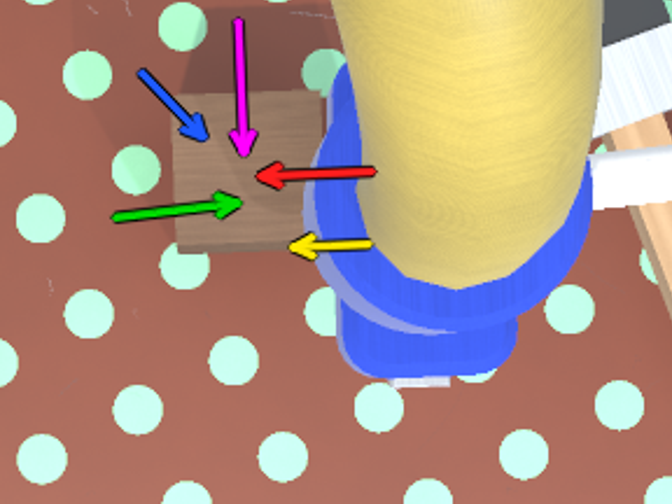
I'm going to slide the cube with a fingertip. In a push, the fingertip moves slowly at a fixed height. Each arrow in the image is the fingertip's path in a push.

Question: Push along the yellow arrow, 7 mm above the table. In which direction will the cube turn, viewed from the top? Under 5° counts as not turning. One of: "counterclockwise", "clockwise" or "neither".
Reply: clockwise
